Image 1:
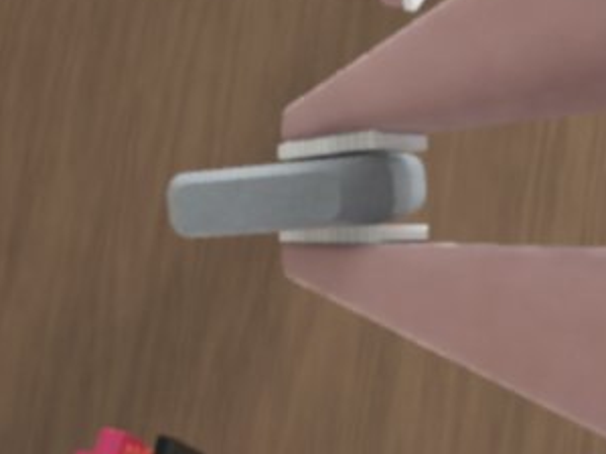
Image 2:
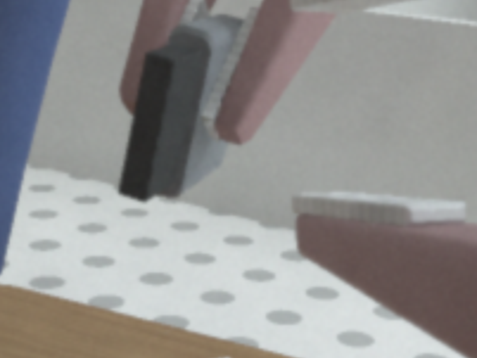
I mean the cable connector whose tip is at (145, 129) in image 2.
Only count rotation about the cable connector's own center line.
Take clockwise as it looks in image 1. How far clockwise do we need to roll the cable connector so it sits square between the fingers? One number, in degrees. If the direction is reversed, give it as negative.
4
